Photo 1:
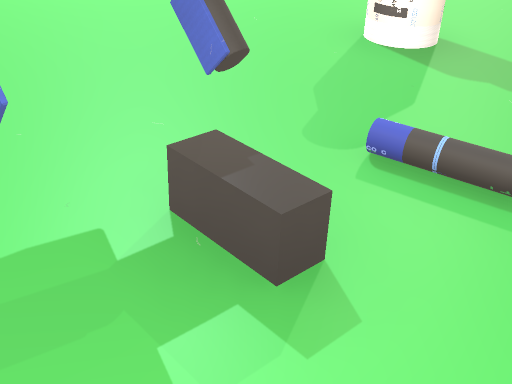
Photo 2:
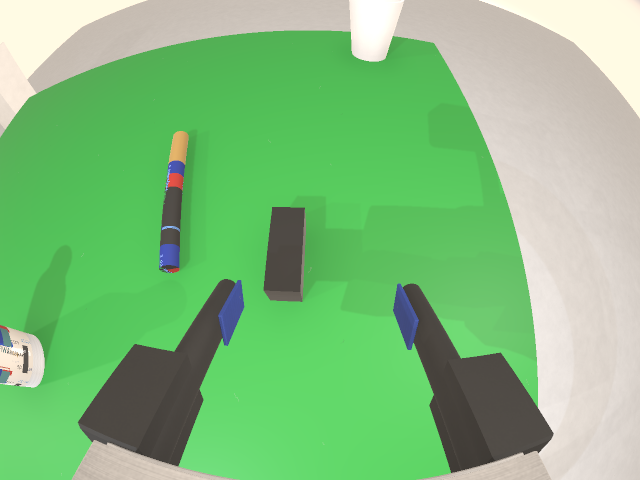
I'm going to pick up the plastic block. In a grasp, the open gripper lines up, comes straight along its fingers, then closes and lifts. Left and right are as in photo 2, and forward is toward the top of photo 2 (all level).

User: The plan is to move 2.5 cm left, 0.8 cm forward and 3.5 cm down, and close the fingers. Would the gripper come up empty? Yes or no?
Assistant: No
